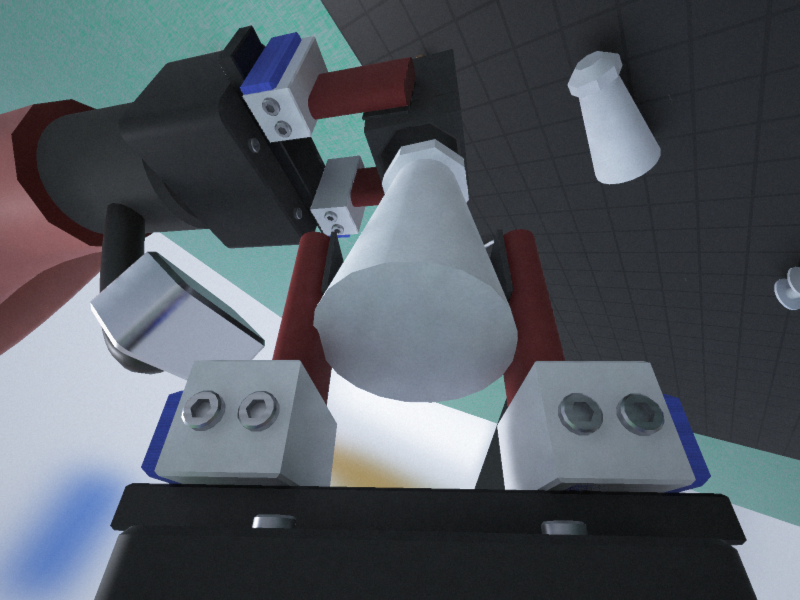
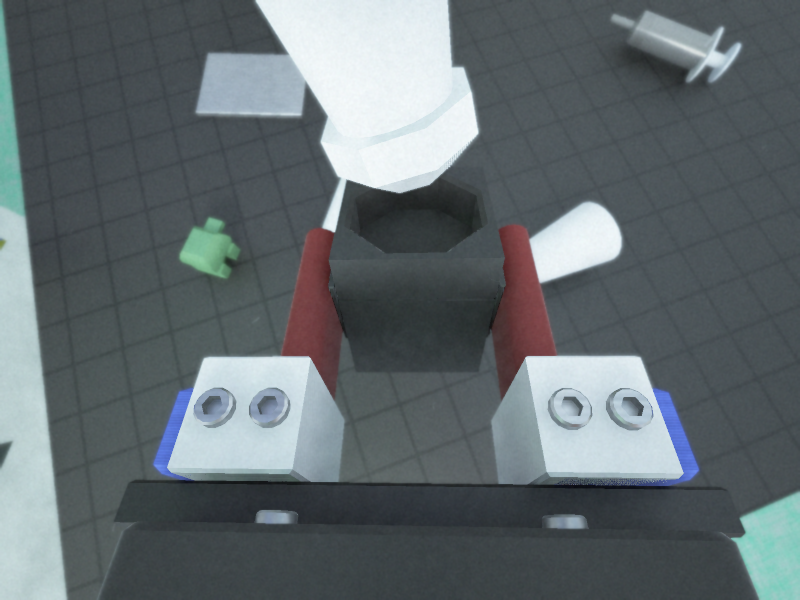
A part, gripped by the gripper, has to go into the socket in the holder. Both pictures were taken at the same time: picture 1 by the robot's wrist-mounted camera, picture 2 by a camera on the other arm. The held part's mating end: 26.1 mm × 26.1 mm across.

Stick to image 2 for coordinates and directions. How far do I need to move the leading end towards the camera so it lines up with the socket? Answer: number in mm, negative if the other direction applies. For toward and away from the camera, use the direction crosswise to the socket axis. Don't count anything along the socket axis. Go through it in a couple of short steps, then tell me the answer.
Image 2: leading end at [413, 169], socket at [415, 207]
Image 1: leading end at [426, 174], socket at [420, 162]
Let g be the gap along the axis, d the offset away from image 2's camera, and s the offset to the right in image 2
s ≈ -0.3 mm
In image 2 it looks 7.3 mm out along the axis: 0.82 g + 0.57 d = 7.3
In image 1 it looks 2.0 mm across the axis (right is positive): 0.99 d + 0.17 s = 2.0
Solving: g = 7.5 mm, d = 2.1 mm
=> 2.1

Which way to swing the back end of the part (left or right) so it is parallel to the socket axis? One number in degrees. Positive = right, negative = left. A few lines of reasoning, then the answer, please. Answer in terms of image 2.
Leading end at [413, 169]
20 mm back along its center line: [378, 60]
If it were straight, that would be at [412, 53]
The difference has a component of 34.1 px left
At about 6.25 px/mm, that's 34.1 / 6.25 = 5.5 mm
Its back end leans asin(5.5 / 20) = 16° that way, so its leading end points right
=> 16
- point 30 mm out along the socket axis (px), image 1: [422, 224]
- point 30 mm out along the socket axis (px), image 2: [413, 38]
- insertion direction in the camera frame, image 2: [0.04, 0.66, 0.75]
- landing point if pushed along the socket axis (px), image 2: [414, 201]
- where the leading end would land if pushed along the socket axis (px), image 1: [426, 160]

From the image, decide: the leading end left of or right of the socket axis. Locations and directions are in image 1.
right

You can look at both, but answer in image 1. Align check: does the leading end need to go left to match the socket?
yes

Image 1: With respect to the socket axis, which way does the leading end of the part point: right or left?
right

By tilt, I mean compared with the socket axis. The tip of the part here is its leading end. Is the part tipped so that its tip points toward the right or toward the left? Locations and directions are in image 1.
Its tip points toward the right.

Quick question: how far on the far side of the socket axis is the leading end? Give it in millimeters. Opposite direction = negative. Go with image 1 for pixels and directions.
-0.6
